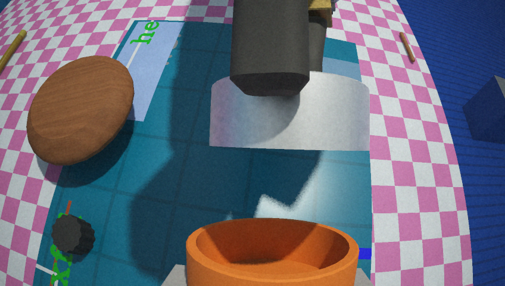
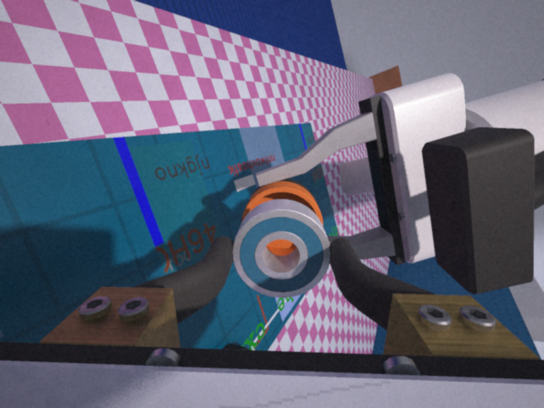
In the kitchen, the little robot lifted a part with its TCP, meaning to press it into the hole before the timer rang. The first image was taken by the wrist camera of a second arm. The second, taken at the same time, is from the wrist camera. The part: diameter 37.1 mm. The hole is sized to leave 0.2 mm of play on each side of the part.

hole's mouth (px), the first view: [272, 239]
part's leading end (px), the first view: [289, 148]
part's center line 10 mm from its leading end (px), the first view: [290, 105]
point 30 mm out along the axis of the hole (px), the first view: [277, 117]
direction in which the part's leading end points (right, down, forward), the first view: [-0.03, 1.00, 0.00]
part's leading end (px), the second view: [281, 240]
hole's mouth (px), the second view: [281, 227]
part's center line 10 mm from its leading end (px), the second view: [281, 251]
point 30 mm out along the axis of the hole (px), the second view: [281, 255]
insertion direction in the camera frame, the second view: [0.04, -0.29, 0.96]
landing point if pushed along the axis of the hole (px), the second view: [281, 221]
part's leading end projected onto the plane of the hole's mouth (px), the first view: [284, 241]
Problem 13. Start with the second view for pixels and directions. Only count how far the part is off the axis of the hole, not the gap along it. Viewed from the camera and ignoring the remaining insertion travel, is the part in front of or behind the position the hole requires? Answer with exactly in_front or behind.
in_front
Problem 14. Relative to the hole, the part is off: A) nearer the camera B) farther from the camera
A
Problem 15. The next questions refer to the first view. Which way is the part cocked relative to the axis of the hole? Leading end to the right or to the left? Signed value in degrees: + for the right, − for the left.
0.0
